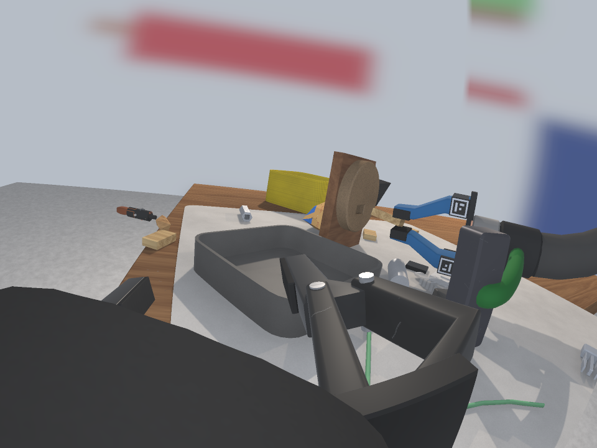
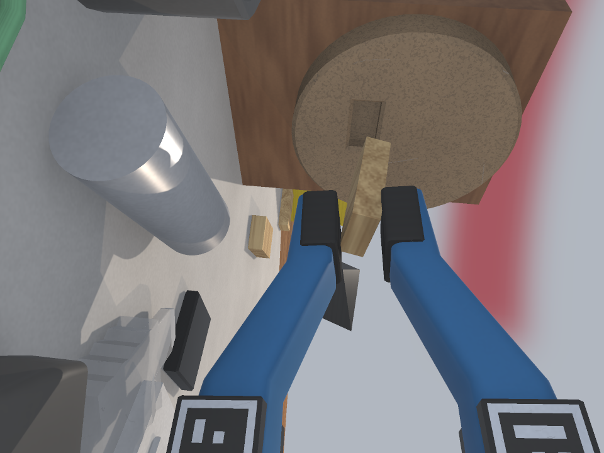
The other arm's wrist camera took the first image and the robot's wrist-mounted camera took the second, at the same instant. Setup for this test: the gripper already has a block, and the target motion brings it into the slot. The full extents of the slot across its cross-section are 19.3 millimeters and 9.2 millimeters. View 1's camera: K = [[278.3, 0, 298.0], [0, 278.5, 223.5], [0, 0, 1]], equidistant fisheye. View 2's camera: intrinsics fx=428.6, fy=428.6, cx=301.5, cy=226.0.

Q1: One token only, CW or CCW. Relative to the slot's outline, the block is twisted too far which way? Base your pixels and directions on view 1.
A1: CW

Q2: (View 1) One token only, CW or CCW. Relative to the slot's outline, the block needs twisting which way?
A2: CCW

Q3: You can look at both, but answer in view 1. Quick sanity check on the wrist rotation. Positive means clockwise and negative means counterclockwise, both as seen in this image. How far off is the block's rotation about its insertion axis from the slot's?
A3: 8.6°

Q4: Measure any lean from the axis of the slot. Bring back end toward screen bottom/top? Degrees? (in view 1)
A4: Toward screen top, 5.8°

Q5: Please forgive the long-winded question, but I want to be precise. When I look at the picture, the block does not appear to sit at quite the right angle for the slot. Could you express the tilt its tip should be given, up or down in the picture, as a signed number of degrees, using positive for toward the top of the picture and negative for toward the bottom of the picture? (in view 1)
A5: -5.8°

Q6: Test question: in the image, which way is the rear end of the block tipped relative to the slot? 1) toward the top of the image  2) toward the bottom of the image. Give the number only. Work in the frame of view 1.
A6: 2

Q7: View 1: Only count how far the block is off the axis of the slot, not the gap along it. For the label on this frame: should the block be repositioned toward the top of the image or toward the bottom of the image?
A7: Bottom

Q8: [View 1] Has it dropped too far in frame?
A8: No

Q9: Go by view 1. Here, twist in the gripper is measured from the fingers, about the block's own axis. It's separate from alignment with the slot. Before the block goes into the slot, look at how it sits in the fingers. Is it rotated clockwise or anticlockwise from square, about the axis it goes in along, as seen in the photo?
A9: It's rotated clockwise from square.

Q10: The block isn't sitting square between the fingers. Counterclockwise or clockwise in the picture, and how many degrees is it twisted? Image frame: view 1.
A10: Clockwise, 16.4°

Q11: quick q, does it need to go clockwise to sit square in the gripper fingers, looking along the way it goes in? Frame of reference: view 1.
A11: no
